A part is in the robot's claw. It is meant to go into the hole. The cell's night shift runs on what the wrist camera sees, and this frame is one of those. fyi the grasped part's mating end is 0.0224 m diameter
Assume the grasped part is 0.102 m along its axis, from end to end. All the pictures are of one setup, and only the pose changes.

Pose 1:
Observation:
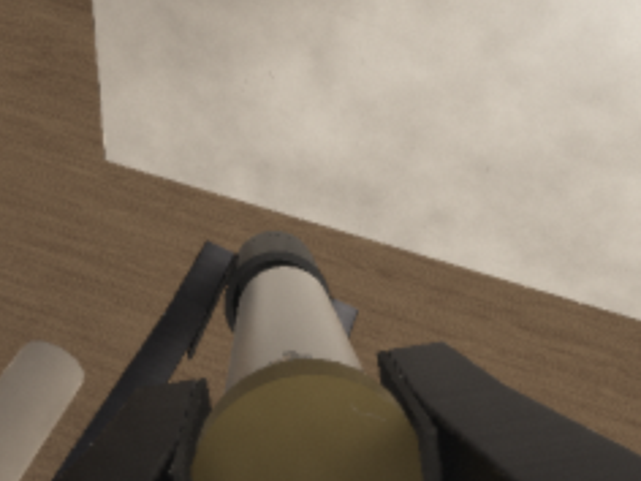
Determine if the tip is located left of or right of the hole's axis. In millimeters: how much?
right, 1.3 mm
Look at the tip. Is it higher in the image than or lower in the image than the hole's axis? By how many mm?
higher, 1.6 mm
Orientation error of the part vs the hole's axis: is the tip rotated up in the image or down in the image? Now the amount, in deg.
0 degrees
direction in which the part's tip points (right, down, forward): [-0.07, -0.12, 0.99]

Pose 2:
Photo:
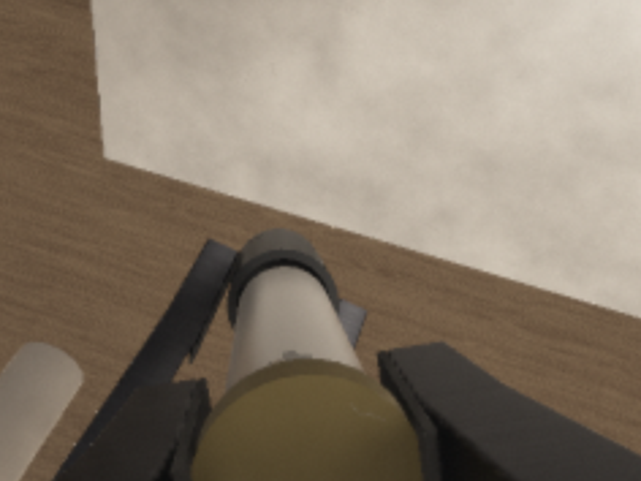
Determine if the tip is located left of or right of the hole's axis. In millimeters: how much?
0.0 mm
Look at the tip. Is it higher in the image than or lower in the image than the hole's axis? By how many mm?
0.0 mm
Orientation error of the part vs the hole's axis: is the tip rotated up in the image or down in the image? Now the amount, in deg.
0 degrees
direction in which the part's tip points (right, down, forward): [-0.07, -0.12, 0.99]

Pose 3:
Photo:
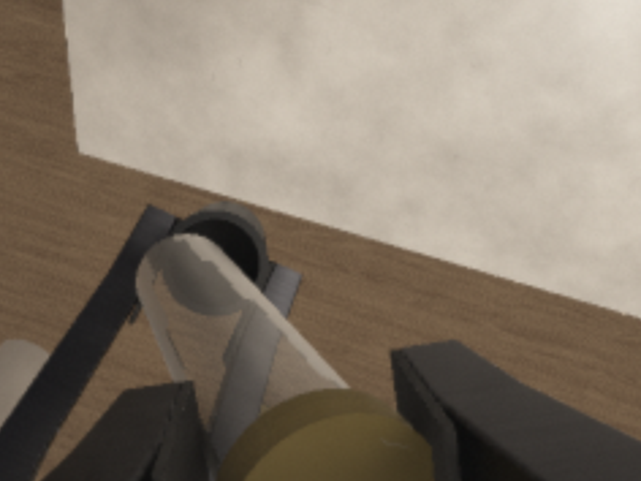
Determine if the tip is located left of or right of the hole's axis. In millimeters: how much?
left, 6.0 mm
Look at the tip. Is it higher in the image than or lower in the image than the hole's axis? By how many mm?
lower, 0.9 mm
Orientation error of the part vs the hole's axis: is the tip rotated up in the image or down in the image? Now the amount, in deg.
up, 8 degrees
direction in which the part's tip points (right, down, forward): [-0.33, -0.24, 0.91]

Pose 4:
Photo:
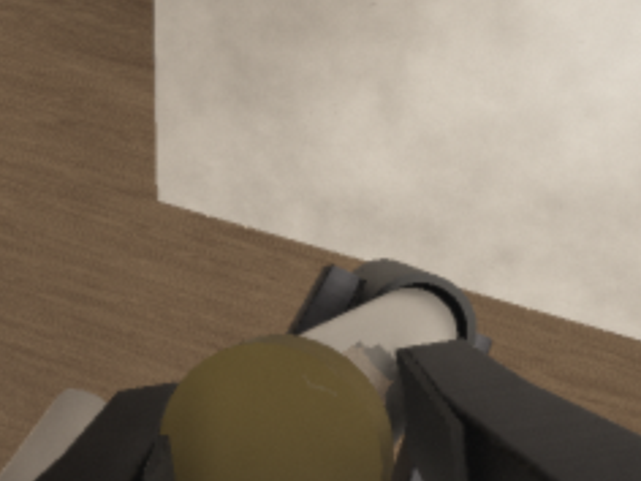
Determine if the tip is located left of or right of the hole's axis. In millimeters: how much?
left, 2.9 mm
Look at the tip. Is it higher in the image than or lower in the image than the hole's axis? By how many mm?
lower, 0.1 mm
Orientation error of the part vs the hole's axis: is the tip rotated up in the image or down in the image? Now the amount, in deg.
down, 1 degree
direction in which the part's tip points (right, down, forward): [0.28, -0.04, 0.96]

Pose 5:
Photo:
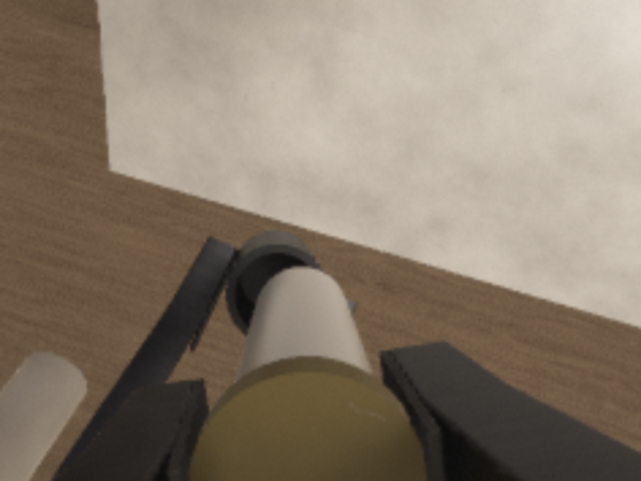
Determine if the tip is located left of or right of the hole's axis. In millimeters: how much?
right, 5.5 mm
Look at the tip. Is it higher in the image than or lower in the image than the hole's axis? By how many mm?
lower, 0.2 mm
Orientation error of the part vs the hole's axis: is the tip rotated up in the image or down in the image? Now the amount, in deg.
up, 1 degree
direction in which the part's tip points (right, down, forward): [-0.03, -0.12, 0.99]

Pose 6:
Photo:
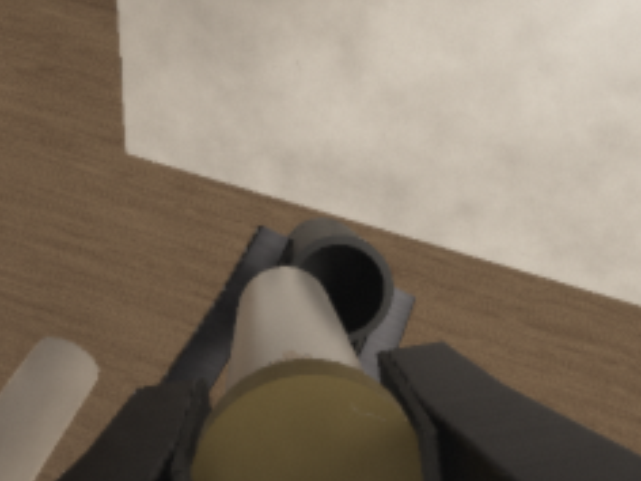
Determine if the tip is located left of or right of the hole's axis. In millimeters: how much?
left, 14.6 mm
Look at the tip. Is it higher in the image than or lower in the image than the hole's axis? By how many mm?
lower, 3.2 mm
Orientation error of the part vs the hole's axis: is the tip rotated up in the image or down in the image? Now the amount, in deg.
0 degrees
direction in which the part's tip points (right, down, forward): [-0.07, -0.12, 0.99]

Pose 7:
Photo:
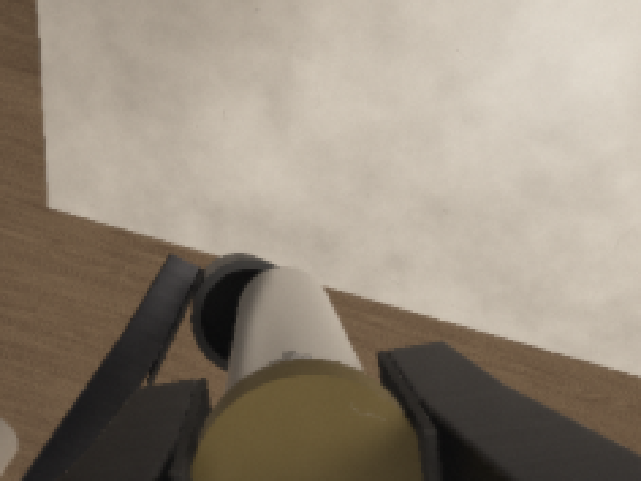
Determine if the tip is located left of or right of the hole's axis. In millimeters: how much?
right, 8.2 mm
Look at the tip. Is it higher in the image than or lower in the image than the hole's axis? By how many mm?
higher, 1.5 mm
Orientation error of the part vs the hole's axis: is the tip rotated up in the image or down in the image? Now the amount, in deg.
up, 6 degrees
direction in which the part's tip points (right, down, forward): [-0.07, -0.12, 0.99]

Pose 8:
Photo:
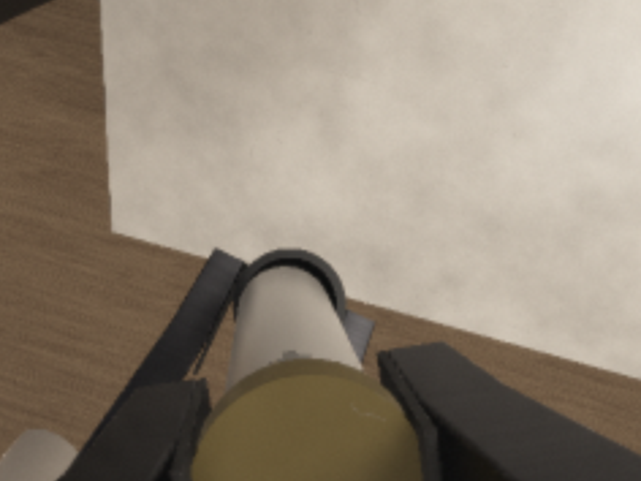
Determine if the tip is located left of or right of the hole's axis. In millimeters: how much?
left, 1.5 mm
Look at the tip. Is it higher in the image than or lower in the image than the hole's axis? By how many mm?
lower, 1.4 mm
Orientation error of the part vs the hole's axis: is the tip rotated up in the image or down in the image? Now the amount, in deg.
up, 8 degrees
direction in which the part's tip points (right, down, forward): [-0.07, -0.12, 0.99]
